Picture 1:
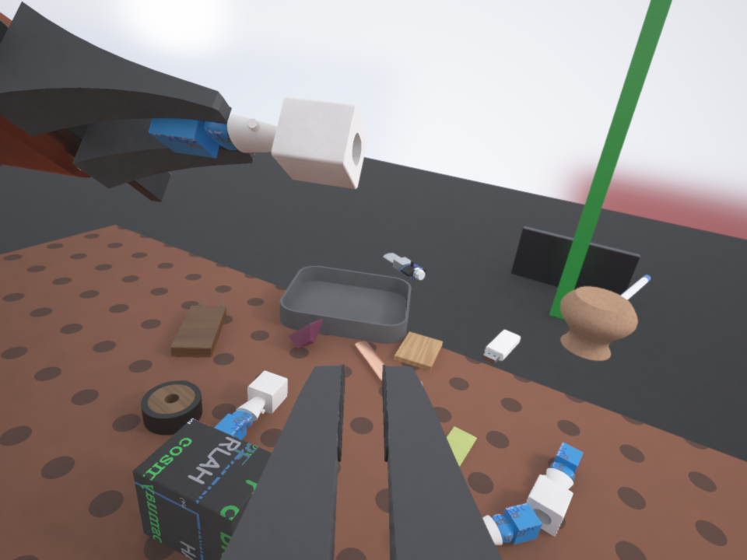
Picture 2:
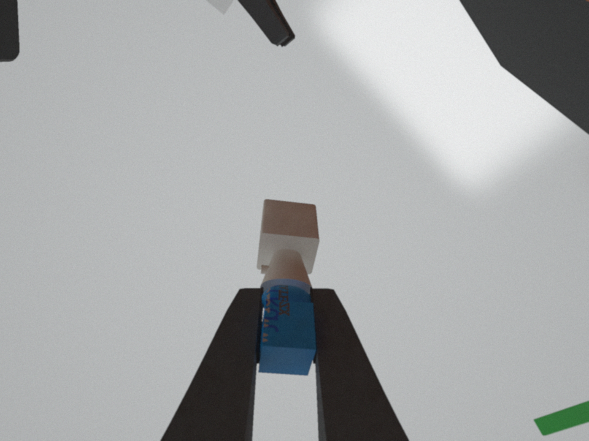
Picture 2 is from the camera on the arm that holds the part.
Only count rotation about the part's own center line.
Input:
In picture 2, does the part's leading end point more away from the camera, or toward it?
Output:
away

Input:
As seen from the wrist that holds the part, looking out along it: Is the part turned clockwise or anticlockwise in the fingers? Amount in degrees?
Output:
clockwise, 7.1°
